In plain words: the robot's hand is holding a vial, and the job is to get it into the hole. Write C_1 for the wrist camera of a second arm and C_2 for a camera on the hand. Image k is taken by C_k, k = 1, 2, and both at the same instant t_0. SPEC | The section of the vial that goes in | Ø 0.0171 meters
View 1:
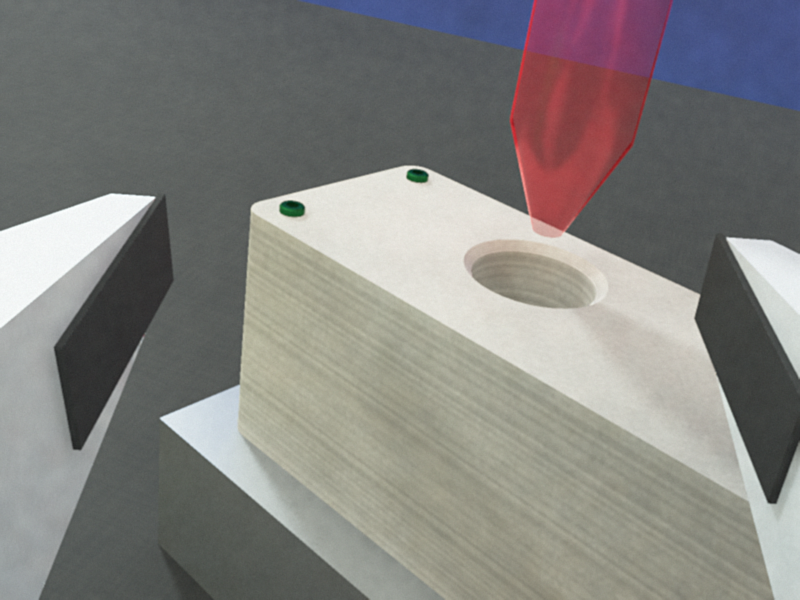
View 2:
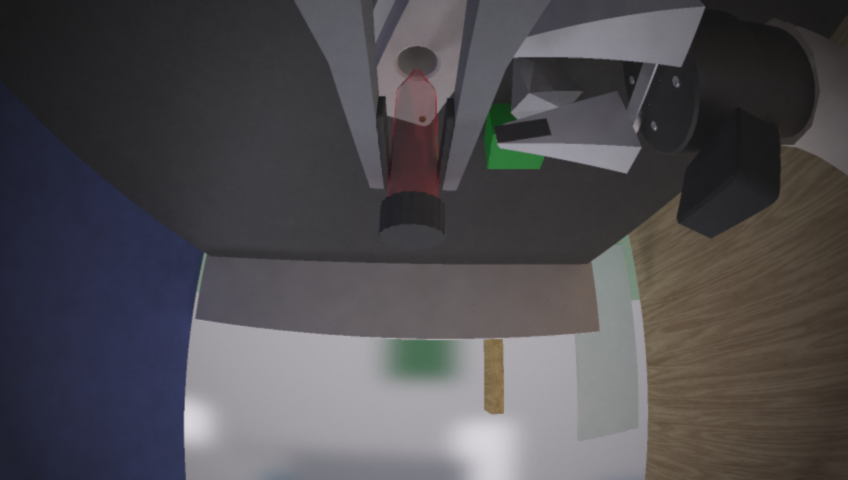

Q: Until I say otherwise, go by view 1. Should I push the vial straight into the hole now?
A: Yes. It's lined up and straight, so push it straight in.
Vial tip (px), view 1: (547, 231)
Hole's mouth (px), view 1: (535, 271)
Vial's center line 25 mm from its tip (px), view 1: (588, 60)
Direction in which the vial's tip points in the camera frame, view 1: [-0.14, 0.87, 0.47]
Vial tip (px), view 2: (417, 72)
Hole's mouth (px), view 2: (417, 63)
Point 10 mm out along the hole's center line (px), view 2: (416, 77)
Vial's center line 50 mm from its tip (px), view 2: (414, 160)
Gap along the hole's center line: 6.7 mm
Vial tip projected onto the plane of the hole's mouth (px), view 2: (417, 63)
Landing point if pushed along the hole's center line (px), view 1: (537, 272)
